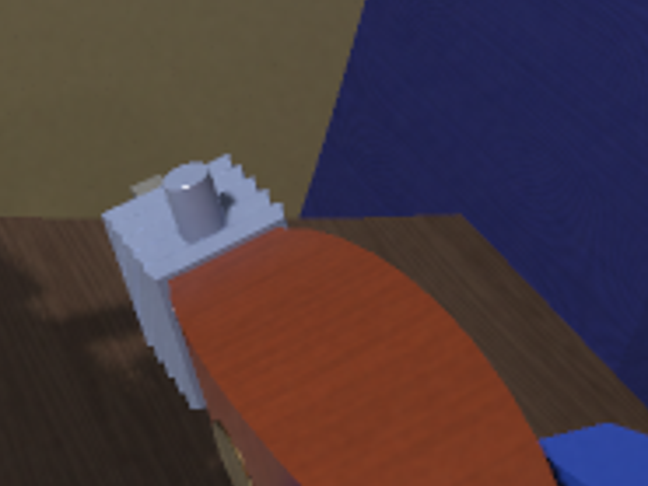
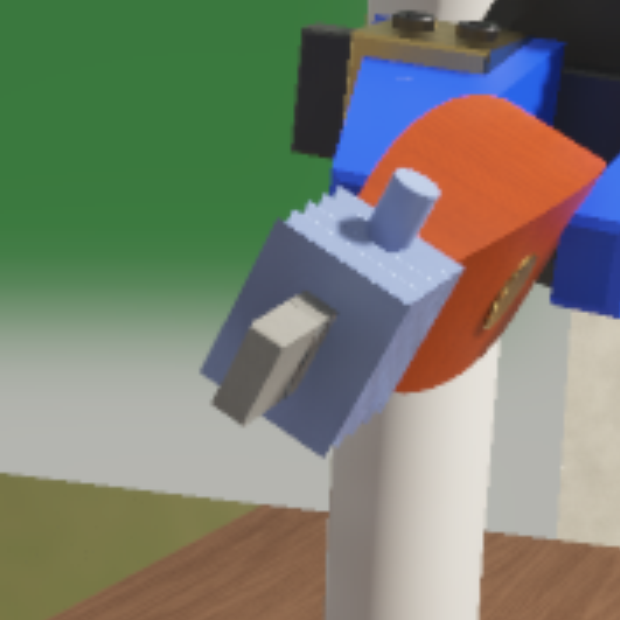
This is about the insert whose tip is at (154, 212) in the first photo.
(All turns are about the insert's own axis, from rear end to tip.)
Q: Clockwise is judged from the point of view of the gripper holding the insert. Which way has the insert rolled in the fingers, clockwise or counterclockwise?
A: Counterclockwise

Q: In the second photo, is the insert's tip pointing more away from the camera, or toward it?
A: Toward

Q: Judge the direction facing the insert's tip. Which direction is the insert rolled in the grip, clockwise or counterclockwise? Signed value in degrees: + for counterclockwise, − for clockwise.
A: -22

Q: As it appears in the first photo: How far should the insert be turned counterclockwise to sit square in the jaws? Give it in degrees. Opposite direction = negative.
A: -22

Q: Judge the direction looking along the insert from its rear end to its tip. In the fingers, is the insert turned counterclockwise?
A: Yes

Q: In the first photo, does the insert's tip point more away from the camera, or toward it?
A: Away
